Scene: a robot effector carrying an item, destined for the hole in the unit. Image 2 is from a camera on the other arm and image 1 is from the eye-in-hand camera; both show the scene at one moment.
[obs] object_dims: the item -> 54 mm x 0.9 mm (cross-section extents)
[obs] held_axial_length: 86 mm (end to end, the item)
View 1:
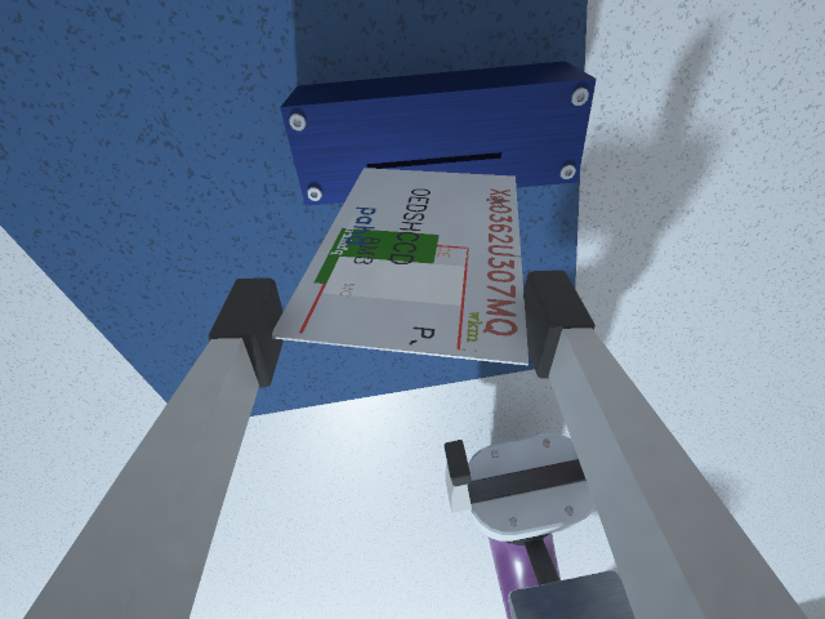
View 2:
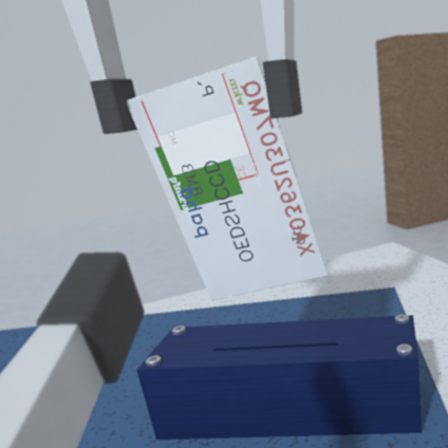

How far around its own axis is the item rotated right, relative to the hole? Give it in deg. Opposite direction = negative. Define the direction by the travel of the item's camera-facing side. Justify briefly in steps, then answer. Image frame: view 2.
Across its tip, its midline runs from [214, 300] to [324, 276]
Matched to the hole, that would run from [213, 301] to [325, 274]
So it's rolled about 4° left
Answer: -4
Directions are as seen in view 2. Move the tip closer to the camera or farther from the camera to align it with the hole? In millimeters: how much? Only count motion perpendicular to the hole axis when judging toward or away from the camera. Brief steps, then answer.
View 2: tip at [268, 288], hole at [275, 346]
View 1: tip at [438, 172], hole at [434, 161]
Let g be the gap along the axis, d the offset away from view 2's camera, and s the offset to the right in view 2
s ≈ 1.1 mm
In view 2 it looks 25.1 mm out along the axis: 0.89 g + 0.46 d = 25.1
In view 1 it looks 4.2 mm out along the axis: 0.35 g - 0.93 d - 0.11 s = 4.2
Solving: g = 25.6 mm, d = 5.0 mm
Answer: 5.0 mm closer
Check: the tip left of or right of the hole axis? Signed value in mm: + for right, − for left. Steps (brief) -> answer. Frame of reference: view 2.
Tip at [268, 288], hole at [275, 346]
Gap along the axis ≈ 25.6 mm
Pushed straight in, it lands at [276, 341]
Its miss has a component of 2.6 px right
Scale that way ≈ 2.29 px/mm
Offset = 2.6 / 2.29 = 1.1 mm
Answer: +1.1
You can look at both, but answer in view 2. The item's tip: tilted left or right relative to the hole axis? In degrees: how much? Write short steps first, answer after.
Tip at [268, 288]
50 mm back along its center line: [225, 175]
If it were straight, that would be at [249, 170]
The difference has a component of 24.5 px left
At about 2.6 px/mm, that's 24.5 / 2.6 = 9.4 mm
Its rear end leans asin(9.4 / 50) = 11° that way, so its tip points right
Answer: 11° right
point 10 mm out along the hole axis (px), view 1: [435, 170]
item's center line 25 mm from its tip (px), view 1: [429, 207]
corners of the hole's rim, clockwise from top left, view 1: [366, 164], [501, 152], [501, 158], [367, 169]
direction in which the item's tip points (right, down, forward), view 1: [0.15, -0.66, 0.73]
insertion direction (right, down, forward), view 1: [-0.04, -0.63, 0.77]
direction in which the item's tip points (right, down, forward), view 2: [0.28, 0.88, 0.38]
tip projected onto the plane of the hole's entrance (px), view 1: [432, 148]
